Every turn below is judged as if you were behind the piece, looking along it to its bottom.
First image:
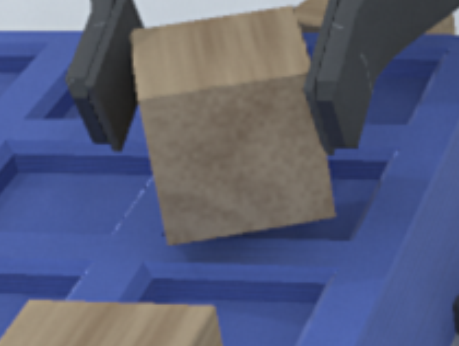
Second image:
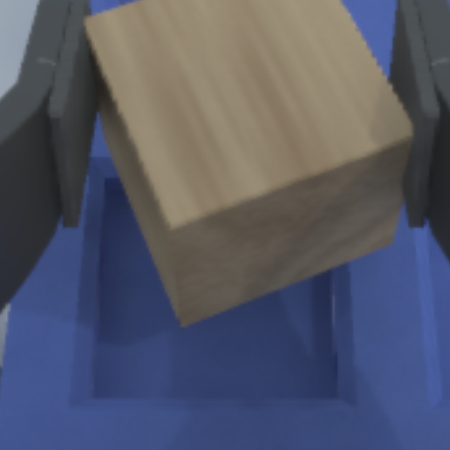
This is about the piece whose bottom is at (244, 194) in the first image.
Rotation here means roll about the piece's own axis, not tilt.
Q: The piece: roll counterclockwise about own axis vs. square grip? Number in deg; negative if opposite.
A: 23
